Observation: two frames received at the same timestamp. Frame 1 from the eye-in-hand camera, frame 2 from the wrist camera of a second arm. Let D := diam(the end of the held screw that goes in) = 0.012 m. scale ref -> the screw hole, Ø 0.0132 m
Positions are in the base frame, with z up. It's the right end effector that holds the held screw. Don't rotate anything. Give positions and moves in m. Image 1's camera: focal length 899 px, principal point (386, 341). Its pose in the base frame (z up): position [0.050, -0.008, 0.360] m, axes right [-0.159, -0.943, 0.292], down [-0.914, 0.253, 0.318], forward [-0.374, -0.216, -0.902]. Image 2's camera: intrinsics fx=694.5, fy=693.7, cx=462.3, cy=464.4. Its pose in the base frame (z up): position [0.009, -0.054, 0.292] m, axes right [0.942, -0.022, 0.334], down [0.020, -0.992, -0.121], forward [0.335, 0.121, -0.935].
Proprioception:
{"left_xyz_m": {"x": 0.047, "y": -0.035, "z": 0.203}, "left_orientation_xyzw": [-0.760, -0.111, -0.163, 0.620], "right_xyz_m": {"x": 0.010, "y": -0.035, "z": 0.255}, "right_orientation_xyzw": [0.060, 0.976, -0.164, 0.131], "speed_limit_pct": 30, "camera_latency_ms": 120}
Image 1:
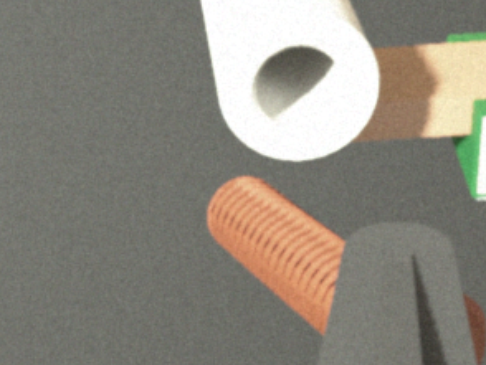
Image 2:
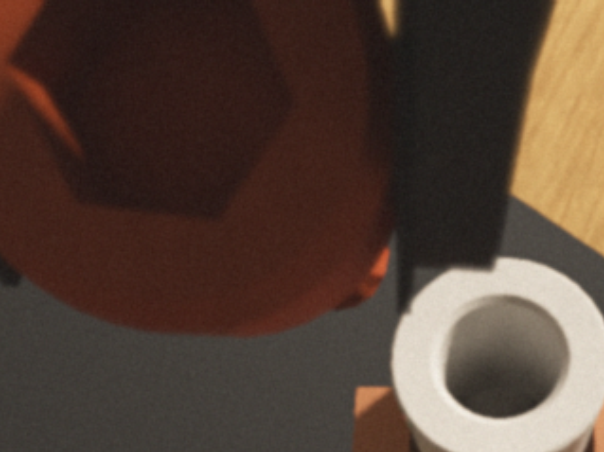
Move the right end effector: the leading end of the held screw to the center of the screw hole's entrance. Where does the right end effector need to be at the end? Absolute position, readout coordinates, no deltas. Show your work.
Now at {"x": 0.010, "y": -0.035, "z": 0.255}
Move by {"x": 0.016, "y": -0.012, "z": 0.006}
x: 0.010 + 0.016 = 0.026
y: -0.035 - 0.012 = -0.047
z: 0.255 + 0.006 = 0.261
Answer: {"x": 0.026, "y": -0.047, "z": 0.261}
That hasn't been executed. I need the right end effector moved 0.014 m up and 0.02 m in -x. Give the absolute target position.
{"x": -0.010, "y": -0.035, "z": 0.269}
